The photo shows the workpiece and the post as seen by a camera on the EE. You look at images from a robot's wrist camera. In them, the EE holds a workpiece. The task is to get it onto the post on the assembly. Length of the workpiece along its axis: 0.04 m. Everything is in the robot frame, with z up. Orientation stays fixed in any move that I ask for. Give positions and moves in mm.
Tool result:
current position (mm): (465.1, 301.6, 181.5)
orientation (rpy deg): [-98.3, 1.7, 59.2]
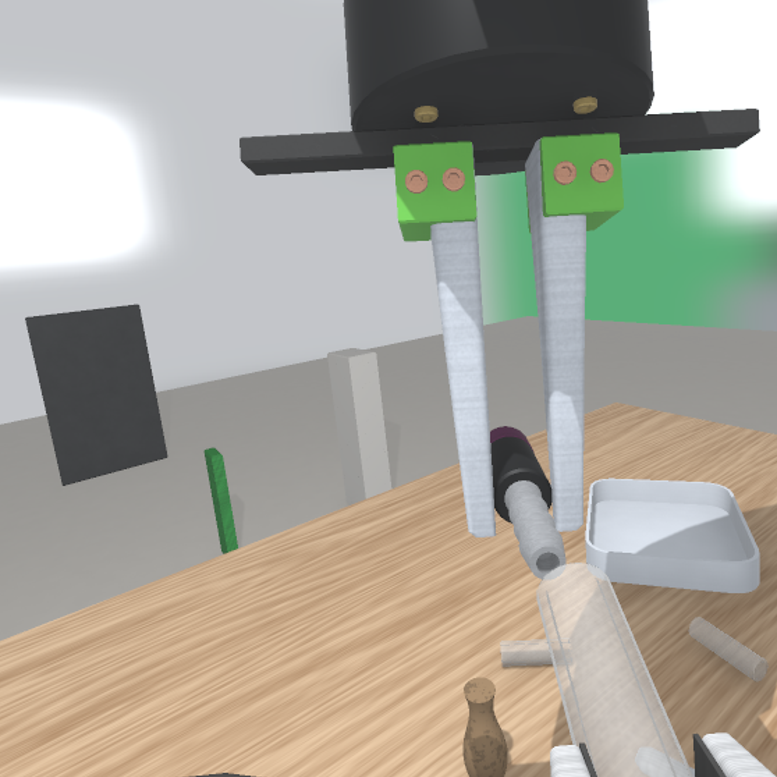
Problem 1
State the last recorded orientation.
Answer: [-98.3, 1.7, 59.2]
